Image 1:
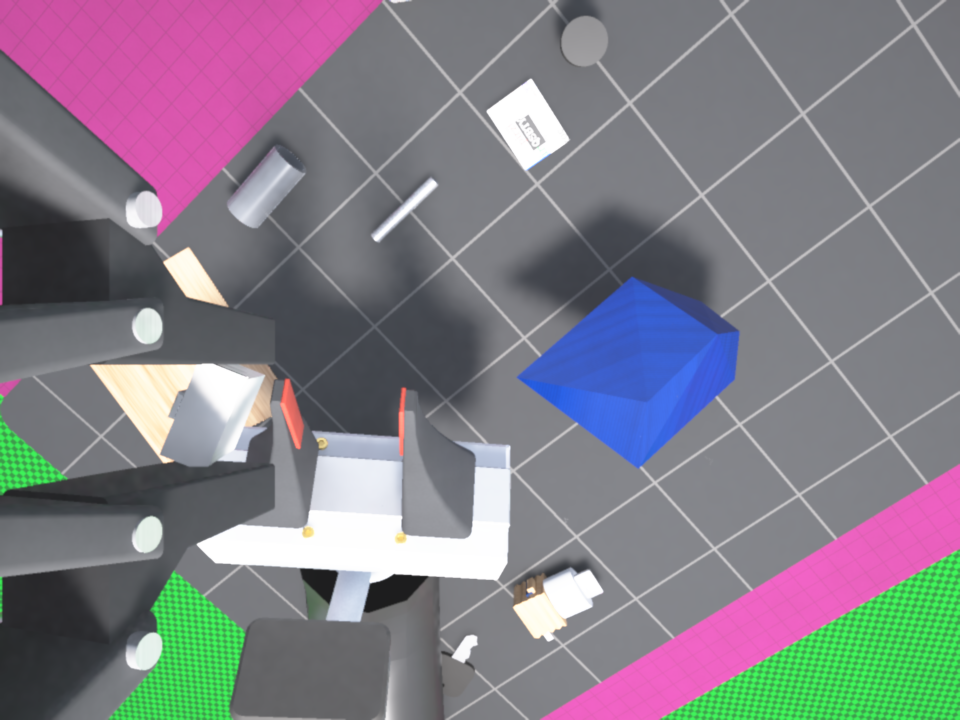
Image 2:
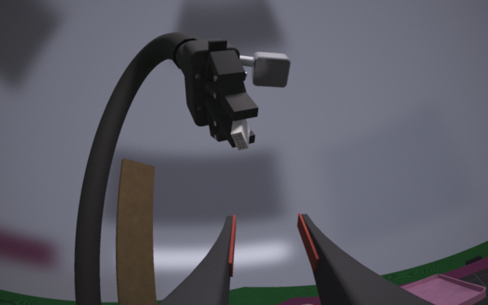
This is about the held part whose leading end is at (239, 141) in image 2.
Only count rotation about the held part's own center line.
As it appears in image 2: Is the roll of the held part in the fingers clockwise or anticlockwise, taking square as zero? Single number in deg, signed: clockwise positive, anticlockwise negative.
-22
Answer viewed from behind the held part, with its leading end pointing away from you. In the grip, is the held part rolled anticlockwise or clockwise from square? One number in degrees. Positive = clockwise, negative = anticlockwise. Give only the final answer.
22
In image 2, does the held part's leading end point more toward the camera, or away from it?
toward
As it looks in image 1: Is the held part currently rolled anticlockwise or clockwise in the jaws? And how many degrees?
clockwise, 22°
